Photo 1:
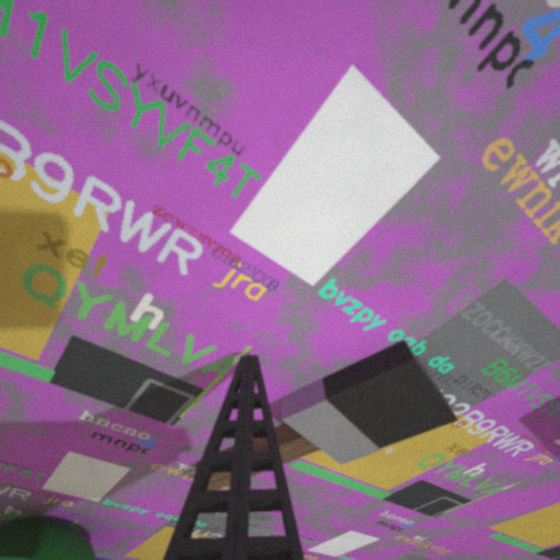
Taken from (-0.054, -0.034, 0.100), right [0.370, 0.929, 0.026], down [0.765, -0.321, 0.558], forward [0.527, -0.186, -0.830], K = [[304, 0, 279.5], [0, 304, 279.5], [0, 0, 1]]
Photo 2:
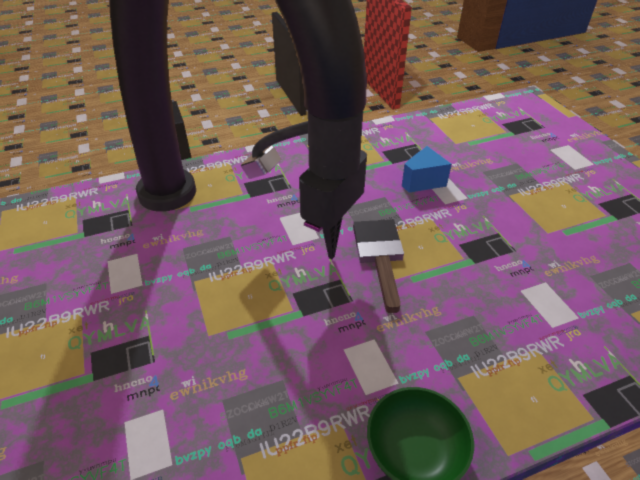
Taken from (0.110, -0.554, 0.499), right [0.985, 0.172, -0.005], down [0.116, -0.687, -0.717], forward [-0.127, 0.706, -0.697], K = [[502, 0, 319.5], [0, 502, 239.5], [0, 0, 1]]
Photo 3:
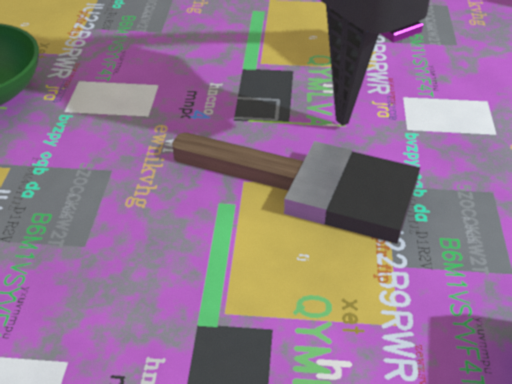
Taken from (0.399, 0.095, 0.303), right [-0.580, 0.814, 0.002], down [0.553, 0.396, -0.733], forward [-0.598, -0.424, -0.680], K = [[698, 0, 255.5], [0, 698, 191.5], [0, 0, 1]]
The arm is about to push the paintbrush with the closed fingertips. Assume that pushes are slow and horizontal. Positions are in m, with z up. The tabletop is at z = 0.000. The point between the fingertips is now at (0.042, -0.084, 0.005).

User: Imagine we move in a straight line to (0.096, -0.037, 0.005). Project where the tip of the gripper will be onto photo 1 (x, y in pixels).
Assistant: (374, 399)

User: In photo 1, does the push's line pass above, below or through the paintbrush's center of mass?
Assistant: Above it

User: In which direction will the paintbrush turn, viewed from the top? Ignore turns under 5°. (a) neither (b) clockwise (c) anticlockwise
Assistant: b
